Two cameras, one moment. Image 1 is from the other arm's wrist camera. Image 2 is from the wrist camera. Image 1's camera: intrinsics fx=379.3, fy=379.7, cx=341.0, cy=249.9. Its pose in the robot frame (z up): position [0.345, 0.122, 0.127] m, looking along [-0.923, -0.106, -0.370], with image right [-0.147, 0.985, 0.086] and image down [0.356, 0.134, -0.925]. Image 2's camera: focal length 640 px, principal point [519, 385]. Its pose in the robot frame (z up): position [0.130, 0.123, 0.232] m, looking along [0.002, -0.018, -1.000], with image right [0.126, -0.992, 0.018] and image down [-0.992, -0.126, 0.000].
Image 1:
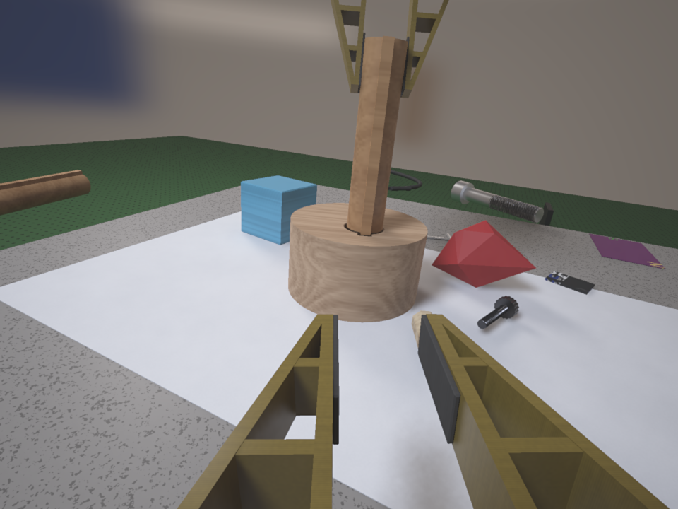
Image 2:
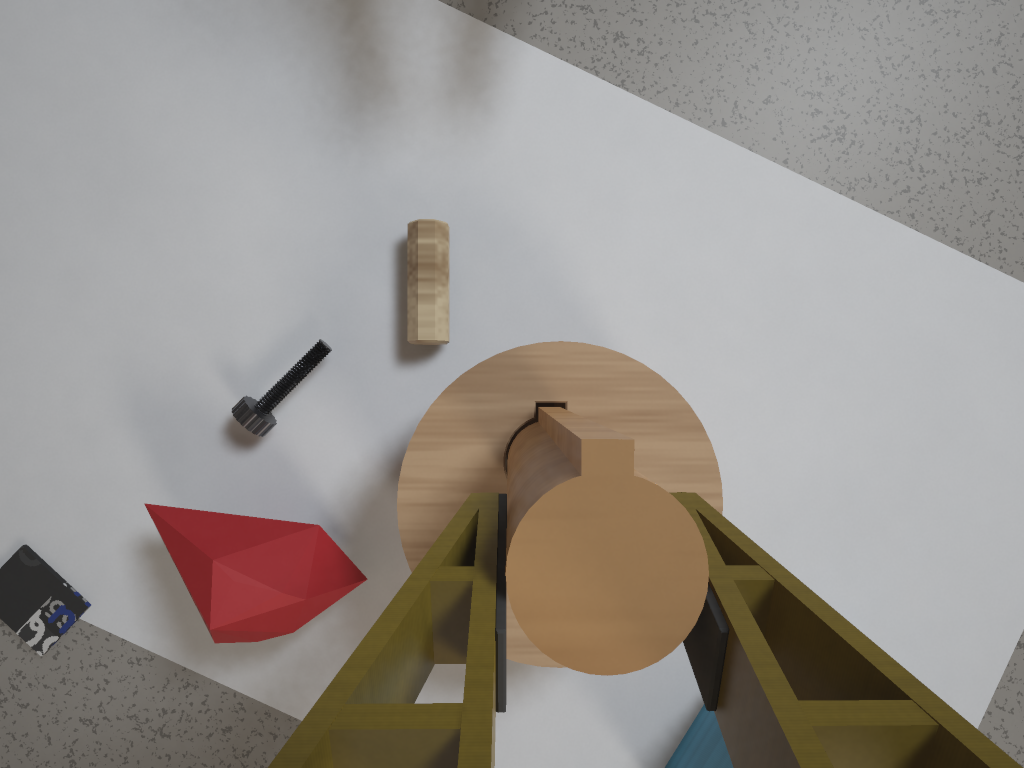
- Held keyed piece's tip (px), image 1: [364, 227]
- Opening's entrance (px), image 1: [363, 227]
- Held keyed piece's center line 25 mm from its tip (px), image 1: [369, 189]
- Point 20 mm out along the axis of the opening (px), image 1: [367, 197]
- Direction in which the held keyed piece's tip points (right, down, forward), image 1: [-0.09, 0.92, 0.37]
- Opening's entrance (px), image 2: [550, 461]
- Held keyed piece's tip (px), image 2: [549, 461]
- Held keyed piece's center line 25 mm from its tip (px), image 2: [555, 474]
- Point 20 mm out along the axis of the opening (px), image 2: [555, 471]
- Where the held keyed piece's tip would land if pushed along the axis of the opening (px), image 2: [549, 461]
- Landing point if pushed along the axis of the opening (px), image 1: [364, 227]
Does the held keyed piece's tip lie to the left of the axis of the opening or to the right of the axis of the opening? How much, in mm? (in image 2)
0 mm
